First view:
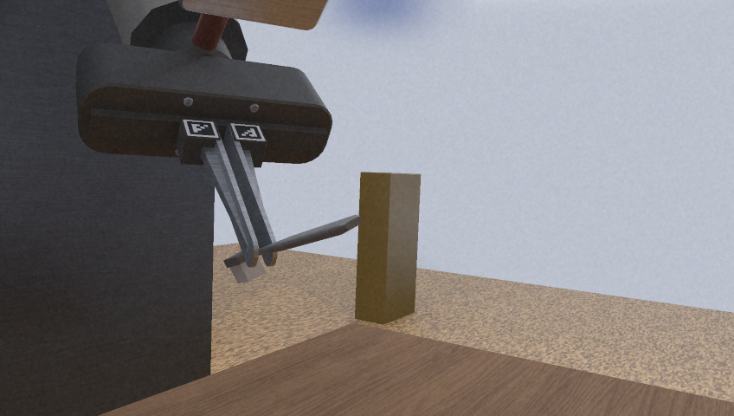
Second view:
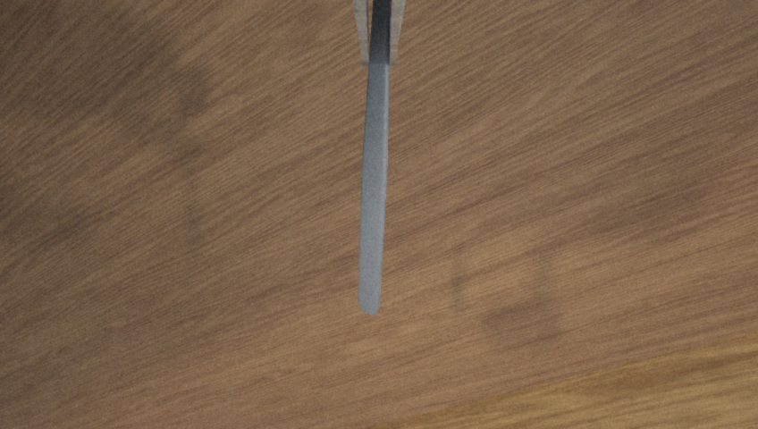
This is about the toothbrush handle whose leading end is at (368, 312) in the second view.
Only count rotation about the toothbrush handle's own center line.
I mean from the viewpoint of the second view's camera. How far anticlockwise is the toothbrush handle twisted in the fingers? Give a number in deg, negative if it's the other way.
-26
